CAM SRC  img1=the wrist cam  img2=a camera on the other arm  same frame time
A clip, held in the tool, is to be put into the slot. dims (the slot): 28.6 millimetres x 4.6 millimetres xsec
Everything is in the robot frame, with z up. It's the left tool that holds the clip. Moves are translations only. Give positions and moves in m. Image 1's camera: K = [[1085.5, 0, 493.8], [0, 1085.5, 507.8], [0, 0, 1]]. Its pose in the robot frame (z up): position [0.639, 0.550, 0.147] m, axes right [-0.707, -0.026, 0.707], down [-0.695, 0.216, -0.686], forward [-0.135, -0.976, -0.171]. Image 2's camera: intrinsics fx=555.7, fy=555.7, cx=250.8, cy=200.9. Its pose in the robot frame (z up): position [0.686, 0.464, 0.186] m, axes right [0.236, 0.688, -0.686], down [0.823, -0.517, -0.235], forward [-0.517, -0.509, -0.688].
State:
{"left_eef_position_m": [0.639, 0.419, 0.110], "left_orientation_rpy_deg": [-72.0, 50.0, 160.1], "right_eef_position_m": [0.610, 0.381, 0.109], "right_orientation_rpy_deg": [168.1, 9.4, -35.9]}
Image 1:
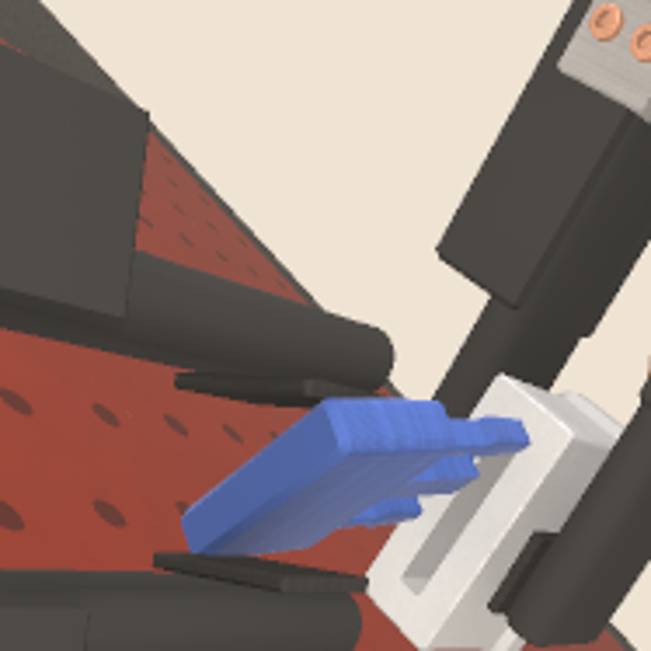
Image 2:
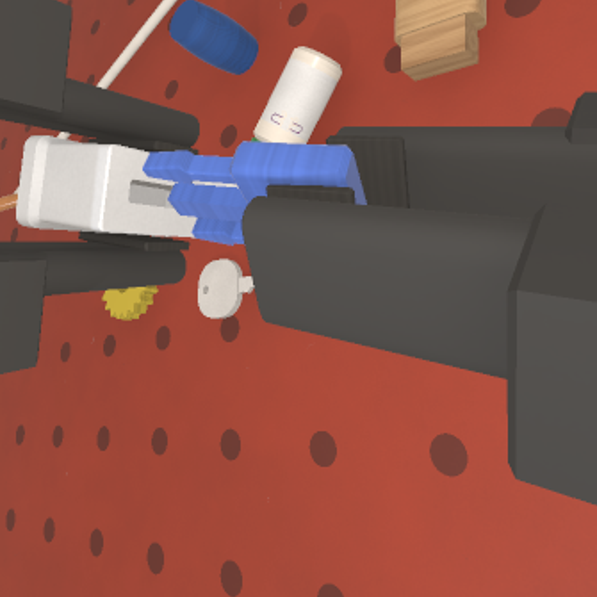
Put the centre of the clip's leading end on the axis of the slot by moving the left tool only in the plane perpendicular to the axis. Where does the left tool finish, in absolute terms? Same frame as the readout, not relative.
[0.637, 0.419, 0.104]
